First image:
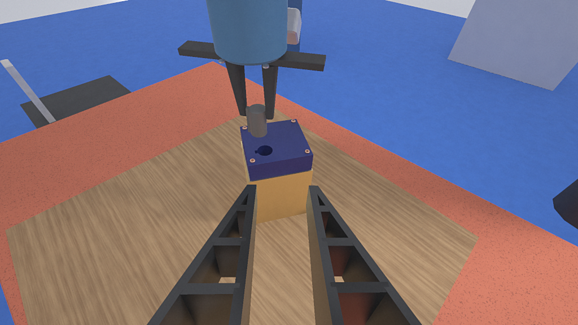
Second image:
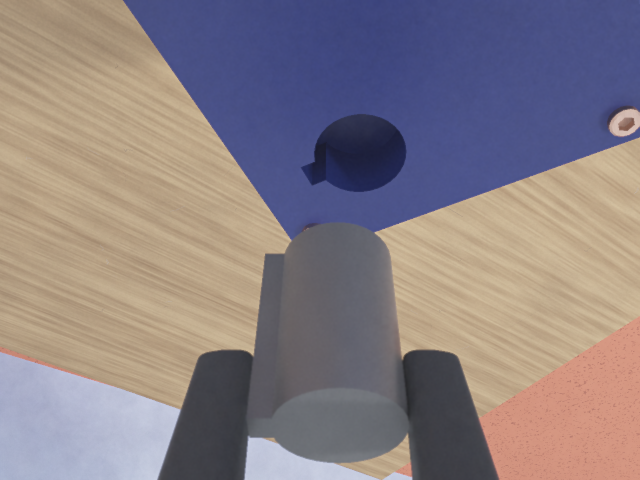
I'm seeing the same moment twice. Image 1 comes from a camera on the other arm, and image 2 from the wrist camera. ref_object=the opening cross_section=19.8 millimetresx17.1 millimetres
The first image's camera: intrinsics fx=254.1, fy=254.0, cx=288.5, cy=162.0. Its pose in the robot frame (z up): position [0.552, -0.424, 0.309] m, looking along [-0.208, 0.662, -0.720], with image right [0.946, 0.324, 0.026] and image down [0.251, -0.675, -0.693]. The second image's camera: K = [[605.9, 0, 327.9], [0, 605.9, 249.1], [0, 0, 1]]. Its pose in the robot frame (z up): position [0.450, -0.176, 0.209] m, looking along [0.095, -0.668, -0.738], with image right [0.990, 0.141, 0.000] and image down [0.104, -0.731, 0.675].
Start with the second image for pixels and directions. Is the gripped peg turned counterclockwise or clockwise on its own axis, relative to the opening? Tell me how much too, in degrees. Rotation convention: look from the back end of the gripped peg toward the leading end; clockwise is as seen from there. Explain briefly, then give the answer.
Across its leading end, its midline runs from [274, 263] to [399, 263]
Matched to the opening, that would run from [282, 282] to [395, 243]
So it's rolled about 26° clockwise
So: clockwise, 26 deg
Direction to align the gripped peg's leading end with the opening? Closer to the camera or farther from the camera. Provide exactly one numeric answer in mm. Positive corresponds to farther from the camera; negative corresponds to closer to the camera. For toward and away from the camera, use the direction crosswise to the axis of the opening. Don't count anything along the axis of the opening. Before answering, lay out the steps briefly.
The second image: leading end at [337, 263], opening at [360, 155]
The first image: leading end at [259, 132], opening at [264, 150]
Let g be the gap along the axis, d the offset away from the second image's camera, and s the offset to the right in the second image
s ≈ -4.6 mm
In the second image it looks 16.3 mm out along the axis: 0.55 g + 0.83 d + 0.03 s = 16.3
In the first image it looks 19.0 mm out along the axis: 0.73 g - 0.67 d - 0.16 s = 19.0
Solving: g = 26.9 mm, d = 2.0 mm
So: -2.0
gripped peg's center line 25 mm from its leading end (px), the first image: [257, 111]
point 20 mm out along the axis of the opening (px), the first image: [264, 136]
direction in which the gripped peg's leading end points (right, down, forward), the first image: [-0.03, 0.69, 0.72]
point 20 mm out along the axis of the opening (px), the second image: [364, 224]
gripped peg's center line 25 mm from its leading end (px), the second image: [339, 402]
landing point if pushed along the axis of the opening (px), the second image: [335, 164]
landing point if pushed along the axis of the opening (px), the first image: [260, 151]
